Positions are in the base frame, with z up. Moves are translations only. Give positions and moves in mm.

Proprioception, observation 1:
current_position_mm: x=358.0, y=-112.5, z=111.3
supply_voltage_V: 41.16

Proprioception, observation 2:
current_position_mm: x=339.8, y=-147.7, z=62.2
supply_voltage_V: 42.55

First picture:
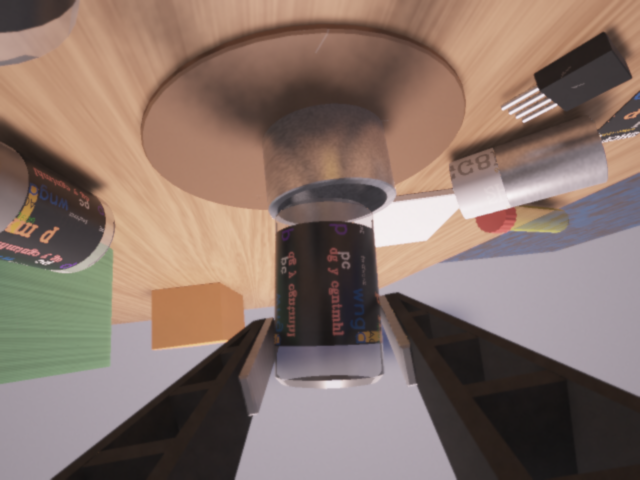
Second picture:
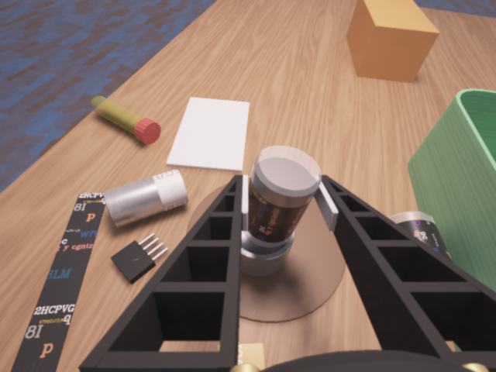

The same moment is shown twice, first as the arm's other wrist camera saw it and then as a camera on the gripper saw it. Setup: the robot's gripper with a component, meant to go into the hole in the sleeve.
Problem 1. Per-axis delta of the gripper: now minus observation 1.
x=-18.2, y=-35.2, z=-49.1

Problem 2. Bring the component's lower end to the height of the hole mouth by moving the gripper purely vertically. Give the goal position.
x=339.8, y=-147.7, z=60.7
